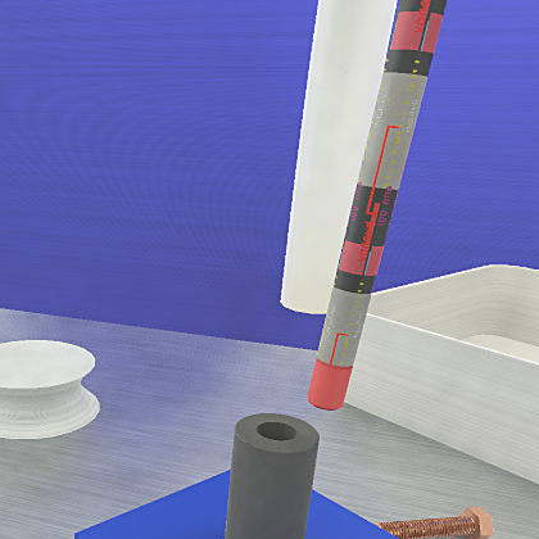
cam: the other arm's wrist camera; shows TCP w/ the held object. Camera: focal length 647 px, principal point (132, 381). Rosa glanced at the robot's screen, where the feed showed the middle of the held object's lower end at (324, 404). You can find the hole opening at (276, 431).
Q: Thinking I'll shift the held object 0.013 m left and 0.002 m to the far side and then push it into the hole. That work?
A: No. Tilt the held object's top 4.9° left, pivoting on its leading end. Then make that move, and slide it straight in.

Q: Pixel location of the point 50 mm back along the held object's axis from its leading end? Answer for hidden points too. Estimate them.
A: (364, 239)

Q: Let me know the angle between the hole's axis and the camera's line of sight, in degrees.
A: 63.3°

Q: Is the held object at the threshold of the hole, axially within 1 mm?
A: no

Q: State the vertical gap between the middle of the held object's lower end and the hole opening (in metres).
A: 0.012 m

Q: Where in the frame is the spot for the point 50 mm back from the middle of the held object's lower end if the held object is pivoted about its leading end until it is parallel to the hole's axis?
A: (348, 239)

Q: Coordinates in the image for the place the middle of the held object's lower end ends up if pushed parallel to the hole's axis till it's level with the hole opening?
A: (318, 440)

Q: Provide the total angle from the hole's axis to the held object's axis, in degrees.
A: 5.2°
